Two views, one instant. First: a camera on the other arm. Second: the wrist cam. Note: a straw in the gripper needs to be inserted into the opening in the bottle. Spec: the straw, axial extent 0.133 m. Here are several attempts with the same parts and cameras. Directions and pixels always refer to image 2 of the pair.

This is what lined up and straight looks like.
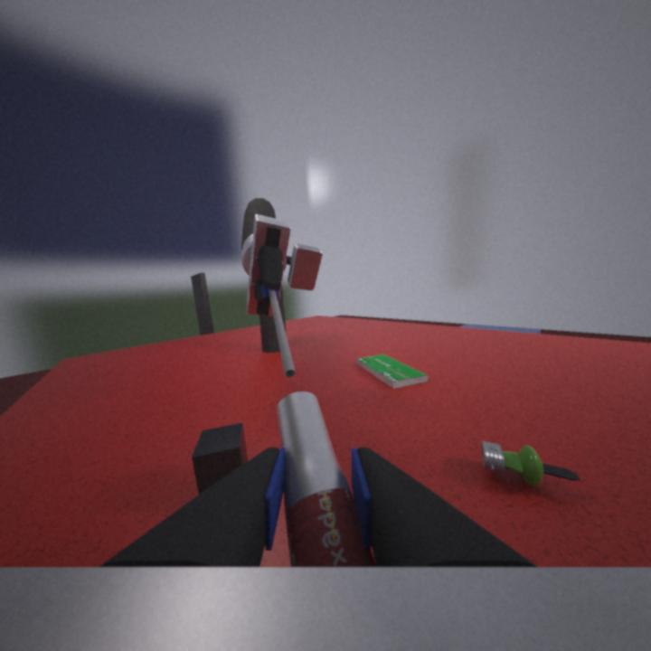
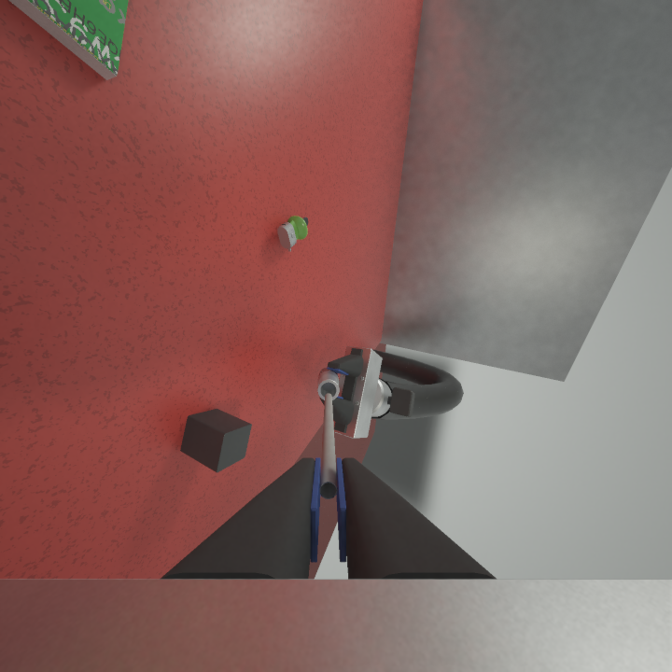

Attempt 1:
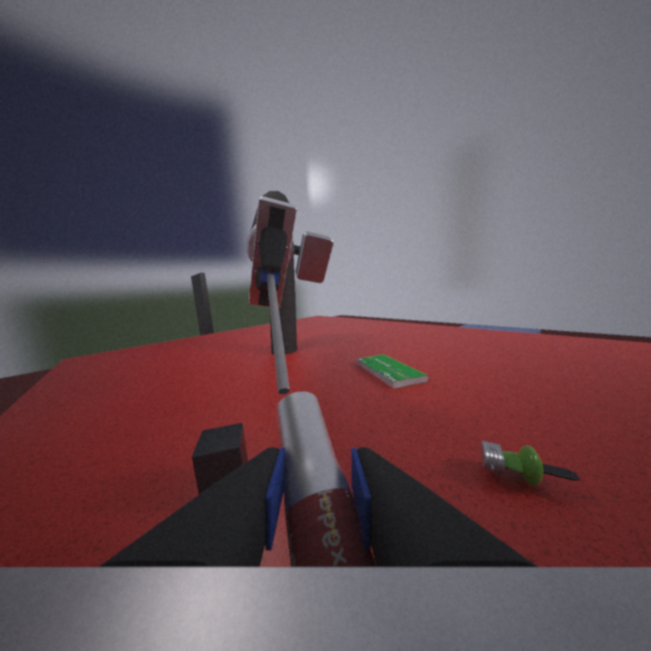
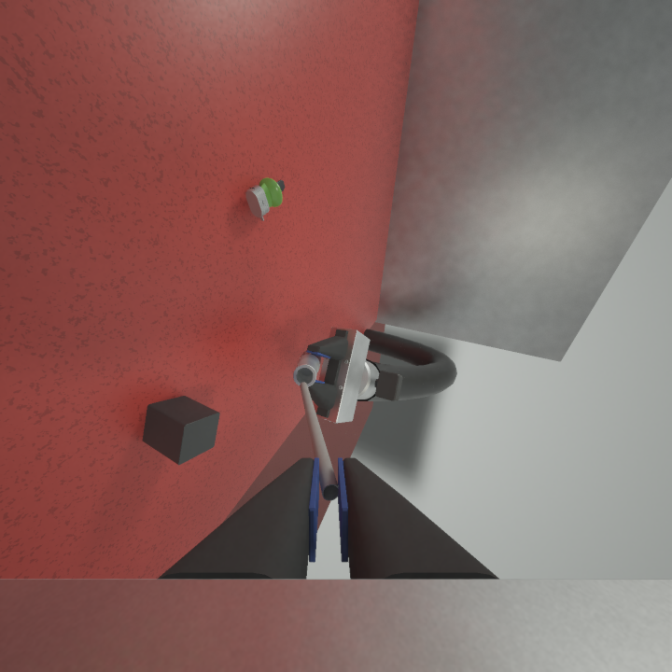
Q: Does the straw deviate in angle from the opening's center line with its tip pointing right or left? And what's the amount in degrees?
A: 10° left
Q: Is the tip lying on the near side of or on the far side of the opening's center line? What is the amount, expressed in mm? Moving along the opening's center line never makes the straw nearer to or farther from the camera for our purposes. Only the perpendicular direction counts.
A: 6 mm to the far side
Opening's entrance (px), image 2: (304, 376)
